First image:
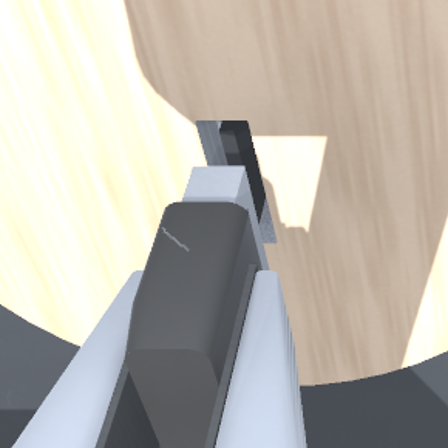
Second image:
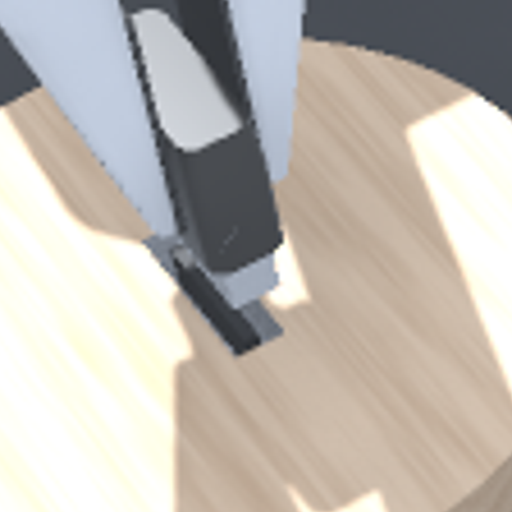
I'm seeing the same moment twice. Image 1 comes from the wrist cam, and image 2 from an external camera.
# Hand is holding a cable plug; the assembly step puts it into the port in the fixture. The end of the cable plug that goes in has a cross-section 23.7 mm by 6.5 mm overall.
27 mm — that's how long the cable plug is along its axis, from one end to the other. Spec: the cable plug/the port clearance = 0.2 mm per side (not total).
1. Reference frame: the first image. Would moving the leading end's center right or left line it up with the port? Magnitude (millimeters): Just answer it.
Left, 1 mm

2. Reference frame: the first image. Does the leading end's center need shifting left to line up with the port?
Yes
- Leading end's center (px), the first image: [235, 228]
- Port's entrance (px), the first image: [238, 185]
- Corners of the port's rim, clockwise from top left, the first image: [194, 120], [247, 120], [277, 243], [230, 243]
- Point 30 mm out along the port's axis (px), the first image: [187, 372]
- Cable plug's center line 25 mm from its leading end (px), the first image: [191, 394]
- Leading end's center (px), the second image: [210, 240]
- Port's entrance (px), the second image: [212, 286]
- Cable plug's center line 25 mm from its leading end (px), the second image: [174, 93]
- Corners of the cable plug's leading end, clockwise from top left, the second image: [141, 194], [188, 171], [281, 286], [233, 310]
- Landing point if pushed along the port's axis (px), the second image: [221, 283]
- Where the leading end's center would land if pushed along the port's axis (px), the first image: [247, 186]
